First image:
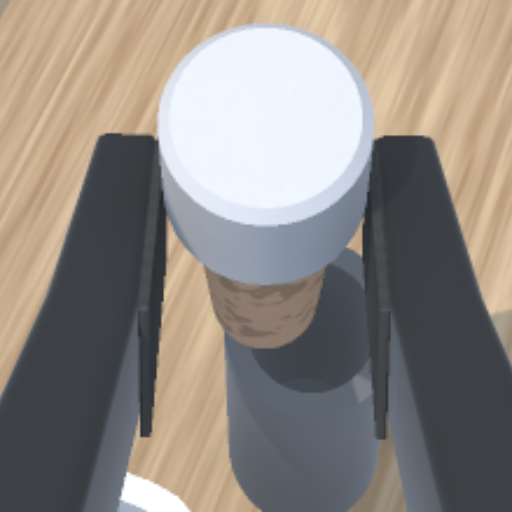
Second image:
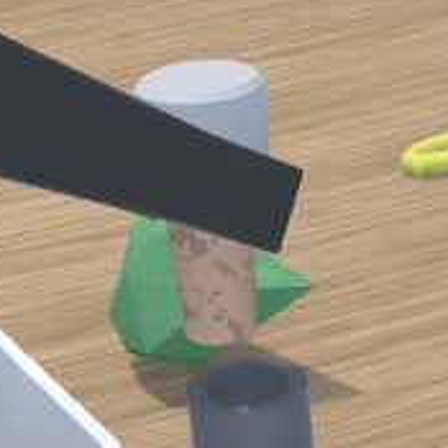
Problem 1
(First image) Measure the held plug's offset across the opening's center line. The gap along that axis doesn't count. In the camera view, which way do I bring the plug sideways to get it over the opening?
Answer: To the right
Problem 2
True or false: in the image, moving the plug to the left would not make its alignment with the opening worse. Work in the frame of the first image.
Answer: False
